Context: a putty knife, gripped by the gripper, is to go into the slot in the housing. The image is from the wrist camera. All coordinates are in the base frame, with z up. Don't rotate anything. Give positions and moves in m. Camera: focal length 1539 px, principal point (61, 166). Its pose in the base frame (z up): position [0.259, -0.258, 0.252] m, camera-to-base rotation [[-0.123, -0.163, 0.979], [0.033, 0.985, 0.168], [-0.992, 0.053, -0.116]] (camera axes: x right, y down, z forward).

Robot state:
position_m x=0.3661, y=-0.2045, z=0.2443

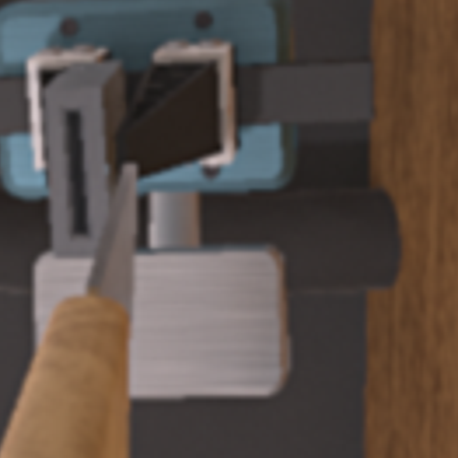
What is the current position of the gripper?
x=0.3661, y=-0.2045, z=0.2443
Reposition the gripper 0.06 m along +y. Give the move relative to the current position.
x=0.0000, y=0.0600, z=0.0000
